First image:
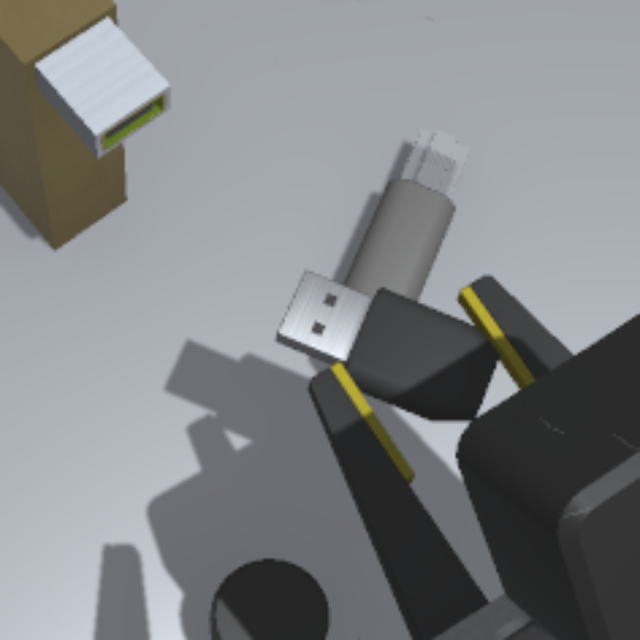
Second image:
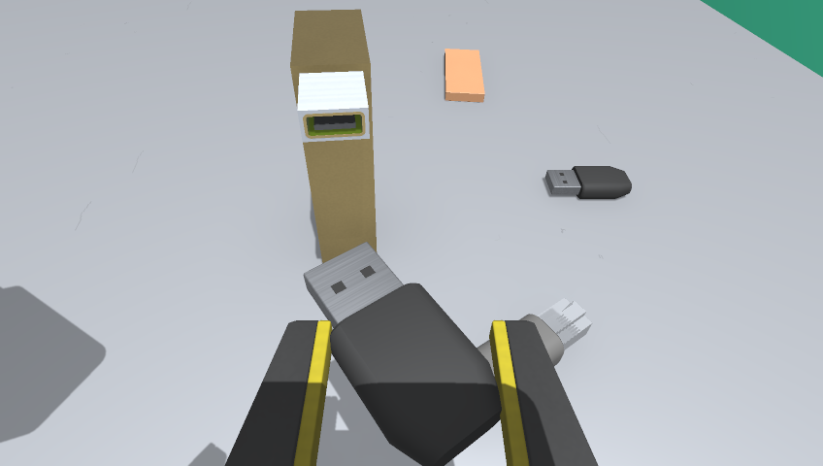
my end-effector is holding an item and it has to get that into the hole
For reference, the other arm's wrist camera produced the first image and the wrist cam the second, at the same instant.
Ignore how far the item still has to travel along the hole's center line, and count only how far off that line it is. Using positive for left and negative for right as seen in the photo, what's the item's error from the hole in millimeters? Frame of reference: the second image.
+1 mm
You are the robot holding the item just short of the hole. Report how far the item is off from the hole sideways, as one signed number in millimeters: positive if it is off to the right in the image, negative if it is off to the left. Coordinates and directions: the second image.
-1 mm
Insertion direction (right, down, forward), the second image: [-0.14, -0.71, 0.69]
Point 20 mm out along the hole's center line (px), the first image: (207, 205)
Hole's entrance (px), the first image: (133, 122)
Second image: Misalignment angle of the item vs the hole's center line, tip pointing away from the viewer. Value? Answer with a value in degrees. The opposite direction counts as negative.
0
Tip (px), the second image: (336, 264)
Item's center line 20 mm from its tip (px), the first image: (404, 353)
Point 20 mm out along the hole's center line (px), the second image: (337, 180)
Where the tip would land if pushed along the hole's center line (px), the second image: (331, 125)
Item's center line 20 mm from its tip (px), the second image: (405, 355)
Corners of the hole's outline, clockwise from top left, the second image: (305, 116), (361, 114), (362, 133), (308, 136)
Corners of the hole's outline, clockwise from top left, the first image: (103, 134), (162, 95), (162, 109), (104, 149)
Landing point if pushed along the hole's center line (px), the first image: (130, 124)
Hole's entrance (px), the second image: (334, 125)
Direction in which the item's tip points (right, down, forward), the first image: [-0.91, -0.38, 0.16]
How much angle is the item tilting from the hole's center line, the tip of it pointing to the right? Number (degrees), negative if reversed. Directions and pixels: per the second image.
-27
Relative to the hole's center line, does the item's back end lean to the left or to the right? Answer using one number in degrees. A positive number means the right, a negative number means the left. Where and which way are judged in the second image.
+27
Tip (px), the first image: (290, 305)
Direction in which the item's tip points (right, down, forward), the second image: [-0.58, -0.61, 0.54]
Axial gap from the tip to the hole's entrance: 42 mm
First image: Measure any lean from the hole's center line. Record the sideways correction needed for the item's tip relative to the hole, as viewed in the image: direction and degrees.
Right, 25°
